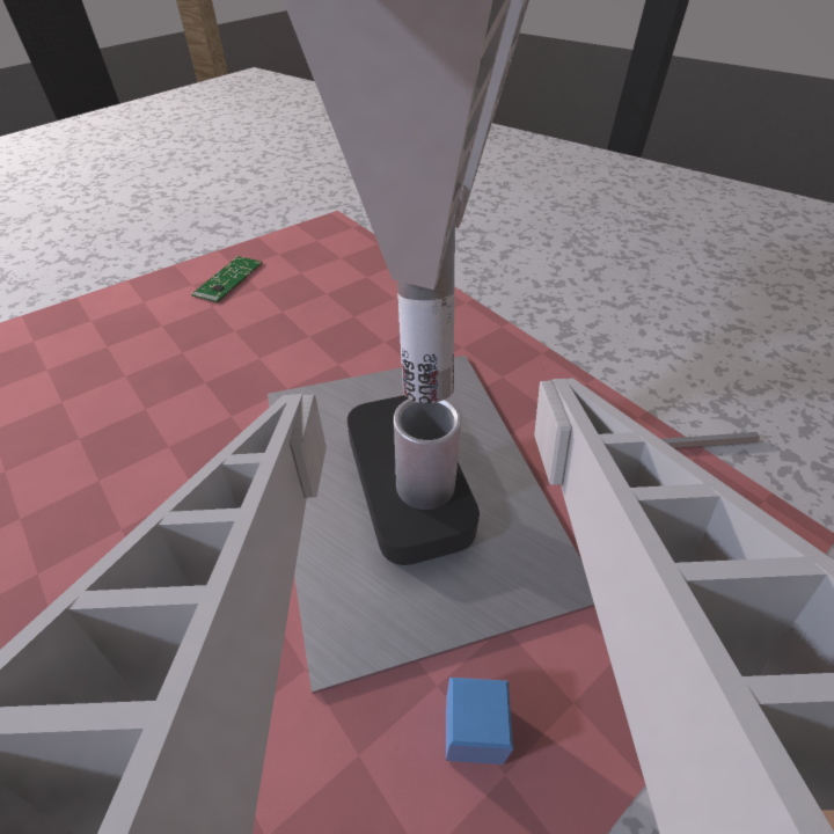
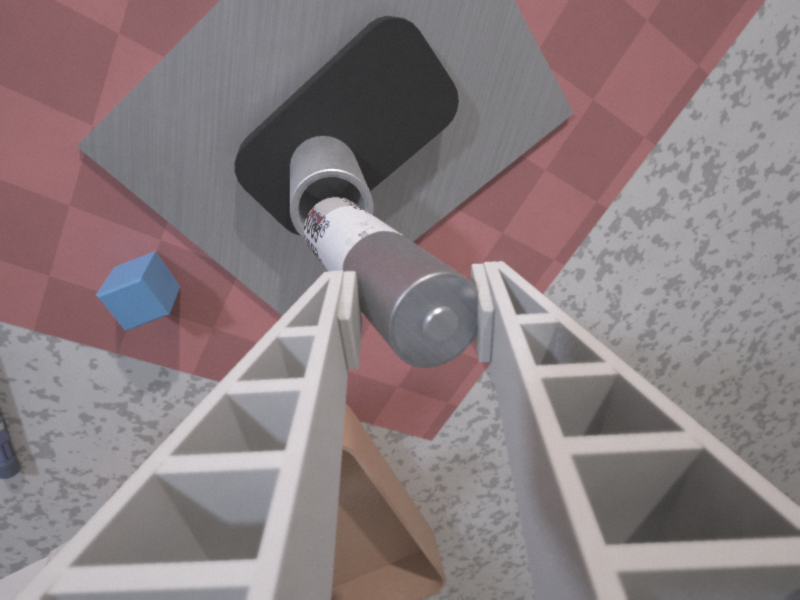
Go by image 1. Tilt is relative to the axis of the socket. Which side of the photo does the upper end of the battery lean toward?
The left.

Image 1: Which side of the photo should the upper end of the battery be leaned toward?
The right.

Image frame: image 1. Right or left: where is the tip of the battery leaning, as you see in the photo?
right

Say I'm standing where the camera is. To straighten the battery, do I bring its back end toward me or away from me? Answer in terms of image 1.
Toward
